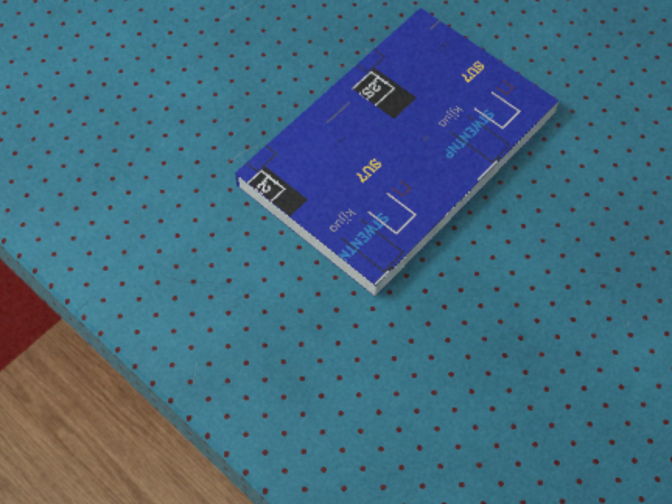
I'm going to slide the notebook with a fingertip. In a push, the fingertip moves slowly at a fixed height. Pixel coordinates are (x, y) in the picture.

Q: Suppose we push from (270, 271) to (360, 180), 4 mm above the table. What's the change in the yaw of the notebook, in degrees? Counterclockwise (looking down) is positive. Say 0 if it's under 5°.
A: 0
